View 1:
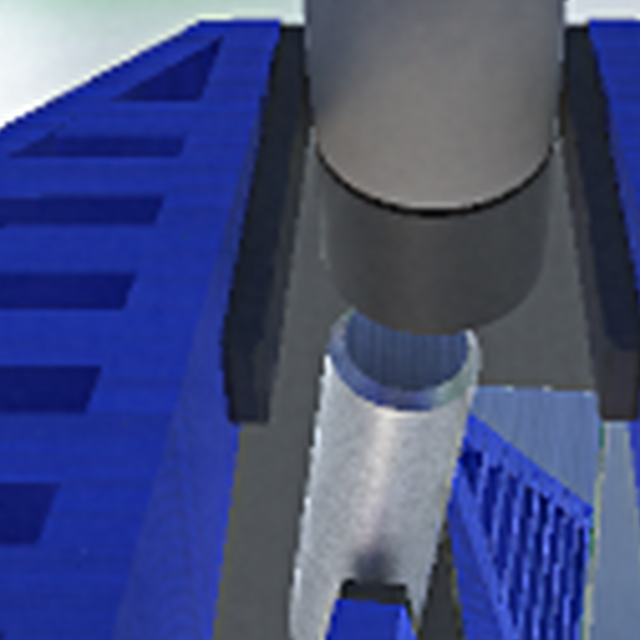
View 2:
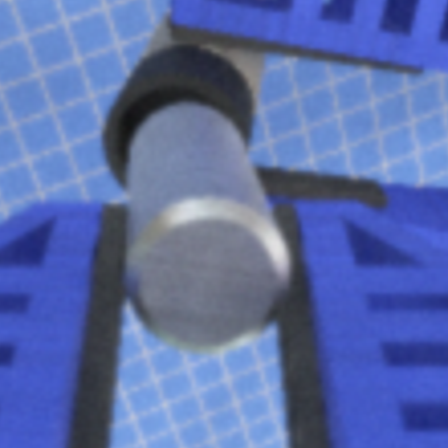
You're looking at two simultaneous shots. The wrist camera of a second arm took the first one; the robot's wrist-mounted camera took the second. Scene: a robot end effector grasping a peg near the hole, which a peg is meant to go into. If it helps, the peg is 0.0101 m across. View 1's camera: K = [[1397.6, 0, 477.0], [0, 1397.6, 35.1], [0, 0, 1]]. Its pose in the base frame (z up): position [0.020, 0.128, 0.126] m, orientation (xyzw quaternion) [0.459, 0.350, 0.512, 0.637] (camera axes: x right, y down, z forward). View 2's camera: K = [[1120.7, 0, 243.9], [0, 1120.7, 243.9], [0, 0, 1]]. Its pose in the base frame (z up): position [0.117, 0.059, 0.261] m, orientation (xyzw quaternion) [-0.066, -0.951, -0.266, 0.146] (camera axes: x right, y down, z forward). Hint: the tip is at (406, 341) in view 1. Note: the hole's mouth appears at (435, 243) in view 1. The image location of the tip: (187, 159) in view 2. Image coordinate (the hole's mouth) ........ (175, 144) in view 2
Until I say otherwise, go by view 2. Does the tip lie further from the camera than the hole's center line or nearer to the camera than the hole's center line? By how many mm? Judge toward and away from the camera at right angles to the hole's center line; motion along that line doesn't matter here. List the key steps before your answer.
View 2: tip at (187, 159), hole at (175, 144)
View 1: tip at (406, 341), hole at (435, 243)
Let g be the gap along the axis, d the offset away from view 2's camera, and s the offset to the right in view 2
s ≈ 1.5 mm
In view 2 it looks 0.8 mm out along the axis: 0.35 g + 0.94 d - 0.02 s = 0.8
In view 1 it looks 6.4 mm out along the axis: 0.63 g - 0.11 d + 0.77 s = 6.4
Solving: g = 8.0 mm, d = -2.1 mm
=> Nearer, 2.1 mm
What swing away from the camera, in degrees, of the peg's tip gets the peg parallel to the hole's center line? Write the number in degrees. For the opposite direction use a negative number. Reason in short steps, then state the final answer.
Tip at (187, 159)
30 mm back along its center line: (206, 269)
If it were straight, that would be at (135, 320)
The difference has a component of 67.2 px nearer to the camera
At about 14.06 px/mm, that's 67.2 / 14.06 = 4.8 mm
Its back end leans asin(4.8 / 30) = 9° that way, so its tip points further from the camera
=> -9
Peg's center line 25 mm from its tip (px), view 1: (363, 568)
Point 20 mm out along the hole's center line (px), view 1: (434, 419)
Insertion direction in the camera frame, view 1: [0.02, -0.74, -0.67]
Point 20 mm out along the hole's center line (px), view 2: (144, 228)
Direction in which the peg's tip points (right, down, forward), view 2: [-0.09, -0.30, 0.95]
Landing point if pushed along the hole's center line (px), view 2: (196, 130)
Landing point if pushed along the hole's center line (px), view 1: (404, 265)
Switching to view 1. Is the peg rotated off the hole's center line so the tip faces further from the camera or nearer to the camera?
Further
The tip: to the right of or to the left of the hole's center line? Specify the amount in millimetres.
Left, 1.9 mm
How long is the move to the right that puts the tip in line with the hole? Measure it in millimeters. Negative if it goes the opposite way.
1.9
